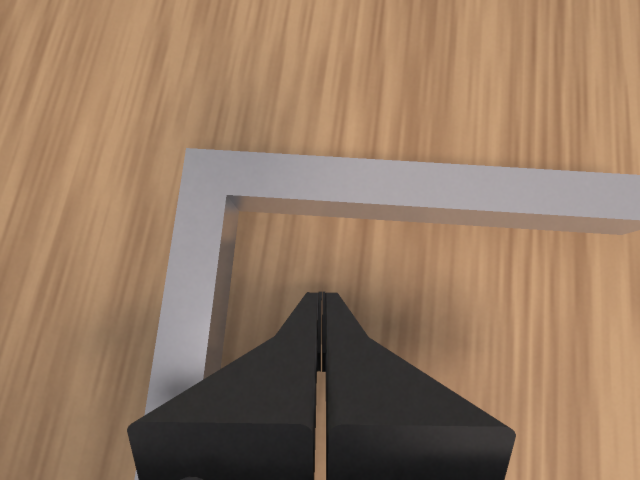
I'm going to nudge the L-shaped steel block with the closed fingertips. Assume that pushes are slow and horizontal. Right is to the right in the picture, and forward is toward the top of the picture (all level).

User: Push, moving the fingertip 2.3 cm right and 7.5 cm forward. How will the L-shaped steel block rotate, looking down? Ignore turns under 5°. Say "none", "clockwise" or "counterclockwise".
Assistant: none
